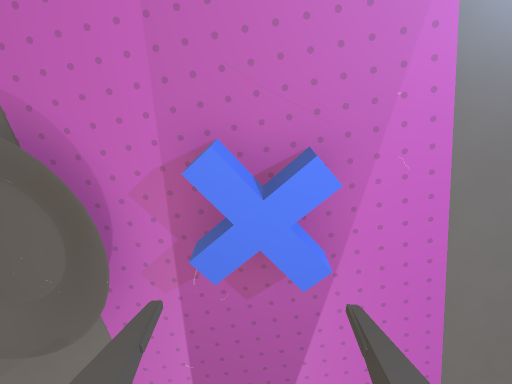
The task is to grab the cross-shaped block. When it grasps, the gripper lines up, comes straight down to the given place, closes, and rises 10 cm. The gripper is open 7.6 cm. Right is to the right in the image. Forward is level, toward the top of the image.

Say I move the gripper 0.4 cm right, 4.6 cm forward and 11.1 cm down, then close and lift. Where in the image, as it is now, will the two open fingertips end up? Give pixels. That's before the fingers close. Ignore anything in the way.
(209, 142) and (314, 144)

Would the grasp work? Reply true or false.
false
